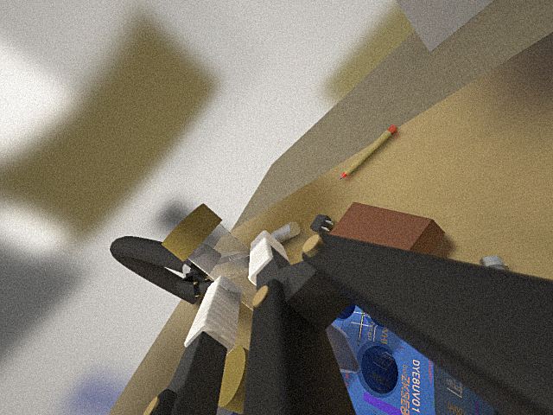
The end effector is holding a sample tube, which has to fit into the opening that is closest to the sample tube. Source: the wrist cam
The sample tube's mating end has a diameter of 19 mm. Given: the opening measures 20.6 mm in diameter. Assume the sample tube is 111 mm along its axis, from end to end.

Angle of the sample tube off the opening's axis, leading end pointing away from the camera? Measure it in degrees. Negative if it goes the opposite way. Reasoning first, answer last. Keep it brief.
If it were straight, the sample tube would be seen about 38° from end-on
It's seen about 42° from end-on
Its rear end leans 42 - 38 = 4° farther from the camera, so its leading end points closer to the camera
So: -4

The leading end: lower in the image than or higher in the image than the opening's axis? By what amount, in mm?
lower, 5.1 mm

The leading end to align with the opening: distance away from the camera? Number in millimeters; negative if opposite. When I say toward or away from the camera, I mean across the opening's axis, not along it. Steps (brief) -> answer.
Leading end at [355, 367], opening at [376, 366]
Gap along the axis ≈ 10.8 mm
Pushed straight in, it lands at [368, 374]
Its miss has a component of 5.6 px farther from the camera
Scale that way ≈ 1.95 px/mm
Offset = 5.6 / 1.95 = 2.9 mm
So: -2.9

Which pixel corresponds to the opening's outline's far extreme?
[359, 357]

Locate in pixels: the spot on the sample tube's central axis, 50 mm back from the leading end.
[287, 309]

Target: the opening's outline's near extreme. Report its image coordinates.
[395, 377]

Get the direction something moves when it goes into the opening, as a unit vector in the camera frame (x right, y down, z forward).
[0.76, 0.59, 0.28]

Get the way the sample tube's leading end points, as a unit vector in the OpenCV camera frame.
[0.71, 0.68, 0.17]

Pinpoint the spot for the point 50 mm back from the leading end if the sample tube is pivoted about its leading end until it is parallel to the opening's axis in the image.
[283, 326]
